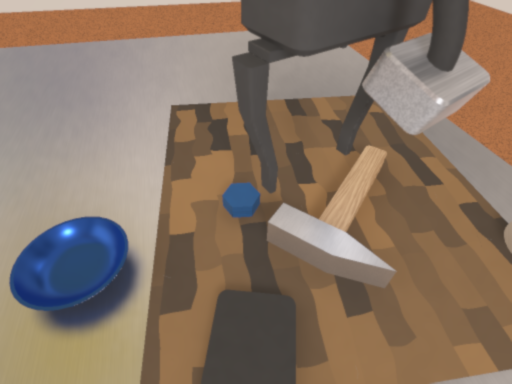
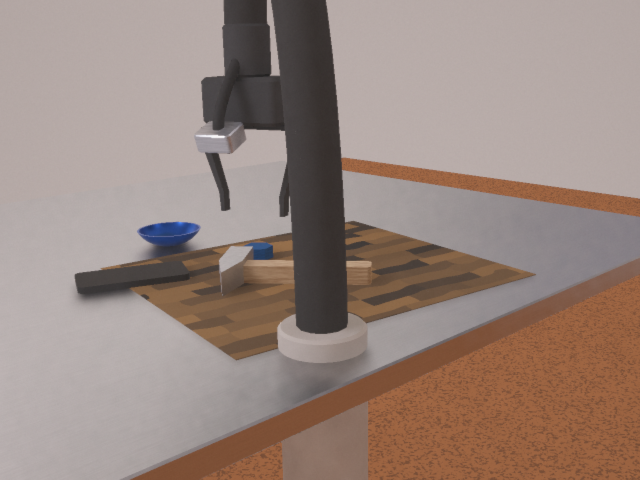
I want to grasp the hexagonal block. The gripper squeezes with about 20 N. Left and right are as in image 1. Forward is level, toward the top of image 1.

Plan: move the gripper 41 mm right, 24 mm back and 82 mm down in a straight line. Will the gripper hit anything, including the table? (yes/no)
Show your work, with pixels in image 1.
Path of the gripper's tip: [308, 168] to [338, 244]
Height above the table: 80 mm to -2 mm
After 58 mm, a finger hits the hammer at [291, 232].
Answer: yes
